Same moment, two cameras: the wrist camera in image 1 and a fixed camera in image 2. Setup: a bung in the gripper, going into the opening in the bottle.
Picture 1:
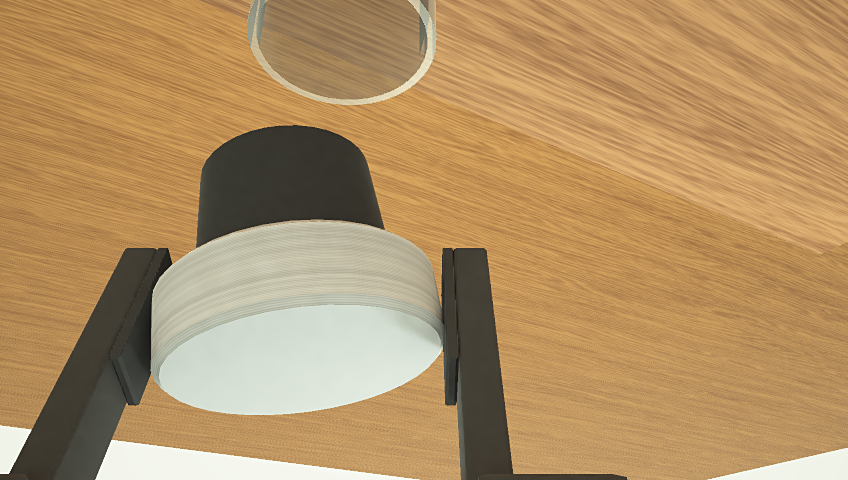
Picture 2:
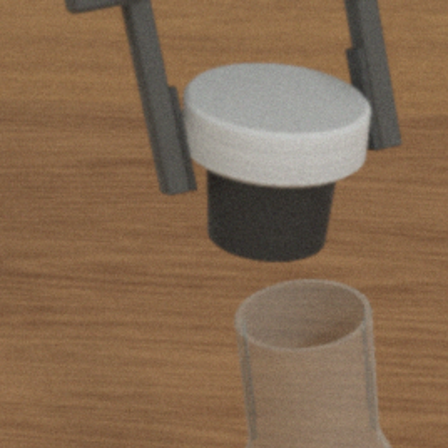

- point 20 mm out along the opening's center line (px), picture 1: [335, 132]
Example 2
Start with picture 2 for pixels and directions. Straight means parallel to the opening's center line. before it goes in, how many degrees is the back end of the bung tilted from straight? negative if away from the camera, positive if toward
-2.9°
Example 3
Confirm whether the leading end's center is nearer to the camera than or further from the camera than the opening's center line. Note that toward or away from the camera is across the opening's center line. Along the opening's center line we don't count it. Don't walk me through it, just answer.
nearer
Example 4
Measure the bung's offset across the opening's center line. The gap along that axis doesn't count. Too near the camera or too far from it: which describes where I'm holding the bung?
Too near the camera.
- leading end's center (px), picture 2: [266, 235]
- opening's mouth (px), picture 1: [342, 42]
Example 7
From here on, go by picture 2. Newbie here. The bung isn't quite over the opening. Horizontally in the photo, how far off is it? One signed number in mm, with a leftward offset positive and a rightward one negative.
+7 mm
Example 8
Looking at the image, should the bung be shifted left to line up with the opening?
No
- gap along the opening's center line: 26 mm
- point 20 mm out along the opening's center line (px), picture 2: [296, 240]
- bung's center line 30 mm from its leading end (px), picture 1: [303, 349]
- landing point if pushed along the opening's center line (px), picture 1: [299, 63]
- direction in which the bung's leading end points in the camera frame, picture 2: [-0.11, 0.79, 0.60]
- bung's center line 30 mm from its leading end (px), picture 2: [276, 109]
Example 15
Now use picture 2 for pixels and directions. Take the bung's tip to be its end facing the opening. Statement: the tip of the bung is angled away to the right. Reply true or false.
false
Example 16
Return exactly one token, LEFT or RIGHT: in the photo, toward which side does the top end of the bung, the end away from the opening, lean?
RIGHT
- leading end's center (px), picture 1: [286, 179]
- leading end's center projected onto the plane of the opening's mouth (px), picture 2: [276, 332]
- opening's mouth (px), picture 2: [303, 314]
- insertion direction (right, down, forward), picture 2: [0.06, 0.76, 0.65]
